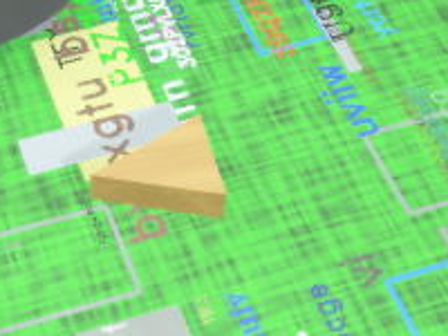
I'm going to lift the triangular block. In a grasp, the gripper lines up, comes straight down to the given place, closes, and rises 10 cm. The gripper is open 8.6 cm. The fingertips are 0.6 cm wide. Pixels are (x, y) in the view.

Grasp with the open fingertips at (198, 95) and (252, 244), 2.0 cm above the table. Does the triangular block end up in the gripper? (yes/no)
no
